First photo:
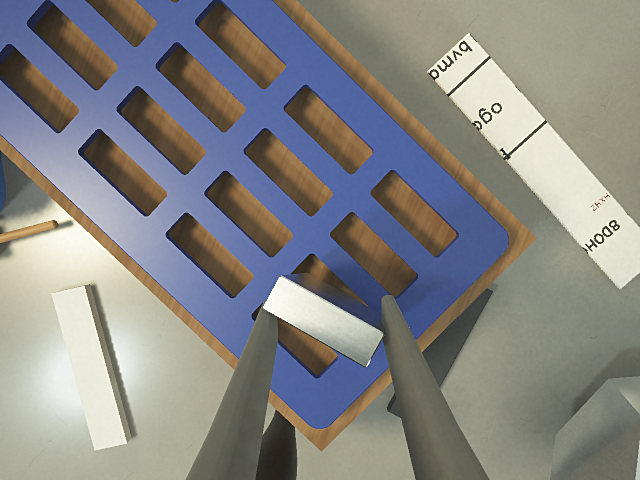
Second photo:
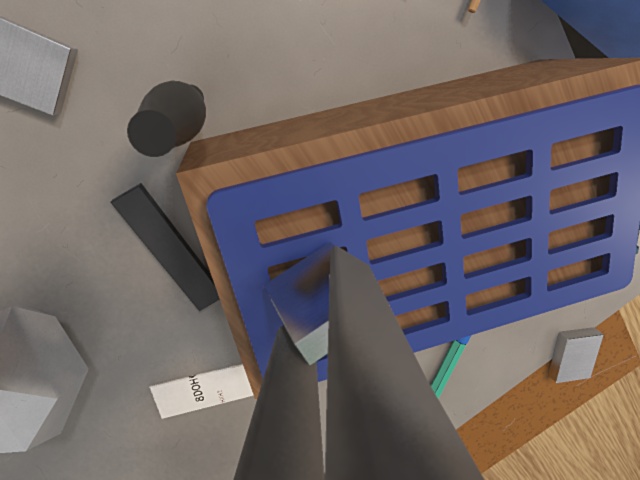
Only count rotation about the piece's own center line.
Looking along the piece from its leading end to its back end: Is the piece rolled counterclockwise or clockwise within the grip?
counterclockwise

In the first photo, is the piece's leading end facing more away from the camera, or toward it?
away

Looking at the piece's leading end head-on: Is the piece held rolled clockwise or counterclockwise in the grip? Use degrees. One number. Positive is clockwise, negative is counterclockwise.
-31
